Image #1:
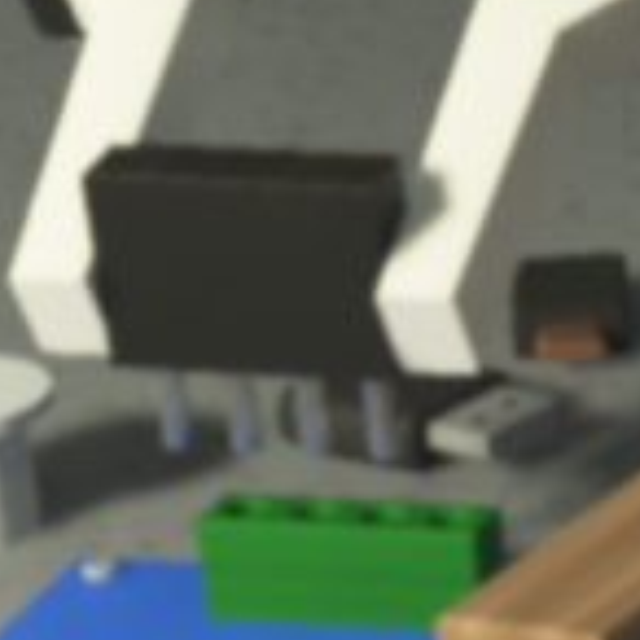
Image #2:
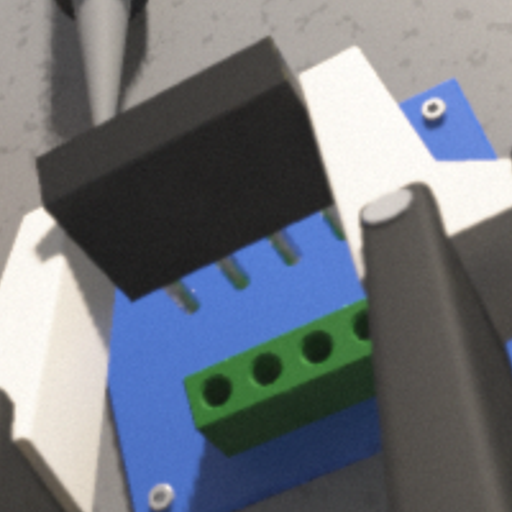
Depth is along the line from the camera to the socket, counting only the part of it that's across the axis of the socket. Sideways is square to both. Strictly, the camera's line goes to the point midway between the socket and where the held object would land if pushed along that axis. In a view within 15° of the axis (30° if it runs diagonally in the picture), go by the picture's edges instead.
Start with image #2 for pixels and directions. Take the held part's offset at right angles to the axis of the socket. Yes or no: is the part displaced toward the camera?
No
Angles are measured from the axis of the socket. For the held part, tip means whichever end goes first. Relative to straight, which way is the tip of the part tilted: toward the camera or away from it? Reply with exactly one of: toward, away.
toward
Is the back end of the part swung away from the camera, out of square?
Yes
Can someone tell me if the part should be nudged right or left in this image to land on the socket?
It should be nudged left.
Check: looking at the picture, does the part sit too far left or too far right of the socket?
Too far right
